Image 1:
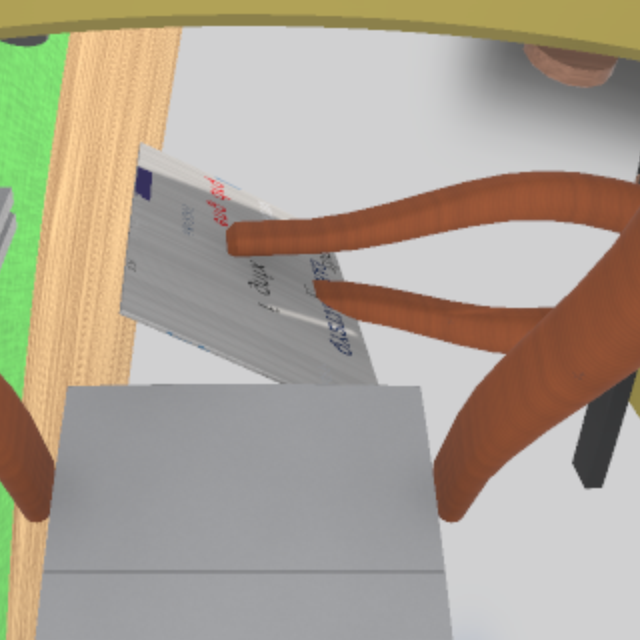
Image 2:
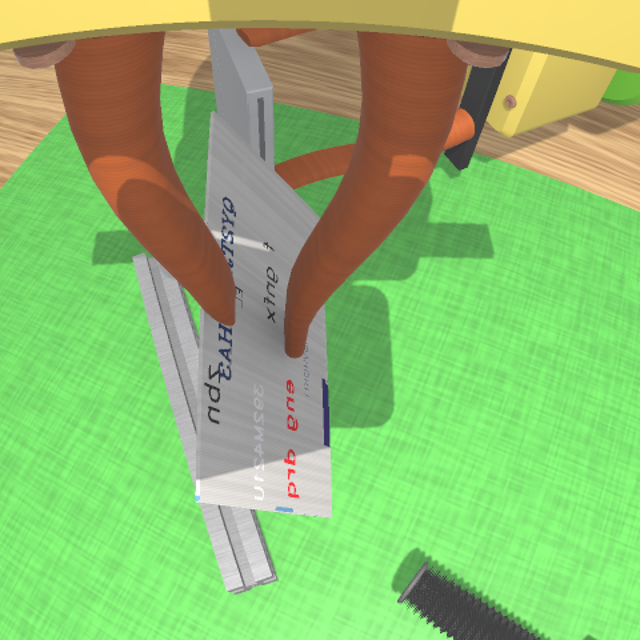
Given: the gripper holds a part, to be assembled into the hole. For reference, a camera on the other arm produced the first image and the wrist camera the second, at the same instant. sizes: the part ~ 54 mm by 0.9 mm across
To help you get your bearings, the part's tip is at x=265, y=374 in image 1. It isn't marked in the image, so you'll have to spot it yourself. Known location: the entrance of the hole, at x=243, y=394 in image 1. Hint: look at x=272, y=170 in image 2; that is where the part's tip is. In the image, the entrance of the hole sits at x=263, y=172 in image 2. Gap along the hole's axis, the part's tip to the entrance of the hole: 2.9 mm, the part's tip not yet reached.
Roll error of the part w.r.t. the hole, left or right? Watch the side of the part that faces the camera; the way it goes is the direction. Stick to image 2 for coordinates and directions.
Left

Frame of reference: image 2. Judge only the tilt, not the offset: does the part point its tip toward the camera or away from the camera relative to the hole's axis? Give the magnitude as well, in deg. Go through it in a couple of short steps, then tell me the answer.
If it were straight, the part would be seen about 51° from end-on
It's seen about 52° from end-on
Its rear end leans 52 - 51 = 1° away from the camera, so its tip points toward the camera
Final answer: 1° toward

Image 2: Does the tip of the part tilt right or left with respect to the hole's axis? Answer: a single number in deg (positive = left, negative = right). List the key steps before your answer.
Tip at x=272, y=170
50 mm back along its center line: x=274, y=349
If it were straight, that would be at x=336, y=335
The difference has a component of 62.9 px left
At about 4.49 px/mm, that's 62.9 / 4.49 = 14.0 mm
Its rear end leans asin(14.0 / 50) = 16° that way, so its tip points right
Final answer: -16

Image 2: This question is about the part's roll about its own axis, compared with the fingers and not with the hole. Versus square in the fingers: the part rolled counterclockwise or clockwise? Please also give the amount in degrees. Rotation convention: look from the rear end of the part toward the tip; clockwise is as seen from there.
31° counterclockwise

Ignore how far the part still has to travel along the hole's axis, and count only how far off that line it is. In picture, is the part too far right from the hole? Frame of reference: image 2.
Yes

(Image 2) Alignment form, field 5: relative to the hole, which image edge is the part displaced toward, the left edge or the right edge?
Right edge

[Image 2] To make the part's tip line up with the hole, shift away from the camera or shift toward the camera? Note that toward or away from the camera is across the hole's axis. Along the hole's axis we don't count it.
Away

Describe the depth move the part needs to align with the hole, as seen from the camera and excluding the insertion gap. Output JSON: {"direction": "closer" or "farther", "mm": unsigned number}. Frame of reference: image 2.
{"direction": "farther", "mm": 3.1}

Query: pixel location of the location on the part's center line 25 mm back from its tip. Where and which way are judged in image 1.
x=254, y=303

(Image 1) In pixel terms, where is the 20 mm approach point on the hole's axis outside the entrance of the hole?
x=243, y=310

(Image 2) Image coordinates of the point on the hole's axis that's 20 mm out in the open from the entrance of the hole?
x=285, y=229

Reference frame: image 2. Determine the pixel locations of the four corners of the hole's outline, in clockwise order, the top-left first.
x=257, y=101, x=263, y=99, x=267, y=228, x=263, y=229

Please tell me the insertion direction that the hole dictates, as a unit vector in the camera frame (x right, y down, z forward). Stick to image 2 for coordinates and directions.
[-0.28, -0.90, 0.34]

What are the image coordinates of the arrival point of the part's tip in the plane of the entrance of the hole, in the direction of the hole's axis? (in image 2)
x=269, y=162

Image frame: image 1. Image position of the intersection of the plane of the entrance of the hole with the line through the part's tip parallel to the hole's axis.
x=265, y=387
